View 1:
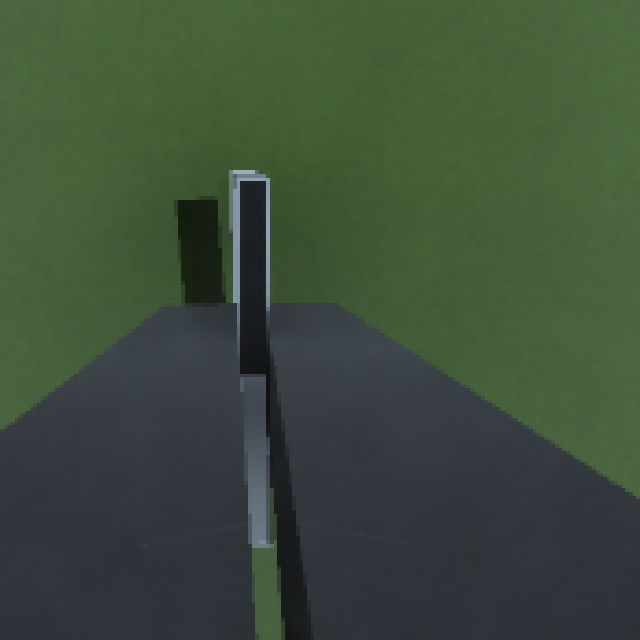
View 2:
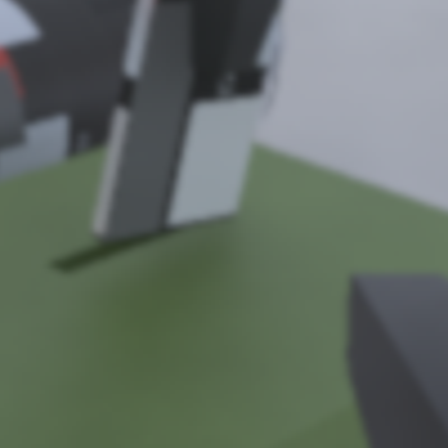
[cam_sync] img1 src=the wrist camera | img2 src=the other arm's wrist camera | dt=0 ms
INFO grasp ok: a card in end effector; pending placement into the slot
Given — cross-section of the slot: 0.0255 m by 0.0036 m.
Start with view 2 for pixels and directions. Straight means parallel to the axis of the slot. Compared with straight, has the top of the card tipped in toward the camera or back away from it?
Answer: It has tipped 2 degrees back away from the camera.
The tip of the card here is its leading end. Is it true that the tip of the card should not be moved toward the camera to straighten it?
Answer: Yes
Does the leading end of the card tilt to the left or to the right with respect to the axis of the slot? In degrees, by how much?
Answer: 6° left
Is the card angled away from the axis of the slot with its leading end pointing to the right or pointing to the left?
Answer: left
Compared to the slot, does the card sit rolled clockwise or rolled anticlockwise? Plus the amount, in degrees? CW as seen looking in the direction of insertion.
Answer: 4° clockwise
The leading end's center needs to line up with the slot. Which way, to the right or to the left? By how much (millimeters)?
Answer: 4.7 mm left
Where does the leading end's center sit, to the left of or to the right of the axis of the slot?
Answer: right
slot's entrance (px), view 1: [207, 343]
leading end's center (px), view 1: [245, 312]
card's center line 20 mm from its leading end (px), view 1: [250, 342]
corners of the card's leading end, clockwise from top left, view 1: [231, 170], [256, 170], [258, 451], [233, 451]
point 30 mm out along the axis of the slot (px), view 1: [182, 444]
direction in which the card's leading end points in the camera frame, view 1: [0.02, -0.13, 0.99]
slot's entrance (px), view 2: [125, 242]
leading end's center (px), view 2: [165, 226]
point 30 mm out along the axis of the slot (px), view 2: [145, 8]
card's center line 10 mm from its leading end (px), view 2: [181, 151]
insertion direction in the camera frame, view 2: [-0.06, 0.90, 0.44]
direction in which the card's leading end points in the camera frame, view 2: [-0.17, 0.90, 0.41]
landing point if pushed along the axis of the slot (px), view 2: [163, 245]
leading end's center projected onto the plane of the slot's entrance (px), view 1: [246, 306]
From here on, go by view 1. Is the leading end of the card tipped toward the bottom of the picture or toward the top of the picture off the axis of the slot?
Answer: down
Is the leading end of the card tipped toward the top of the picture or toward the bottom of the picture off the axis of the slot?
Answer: down
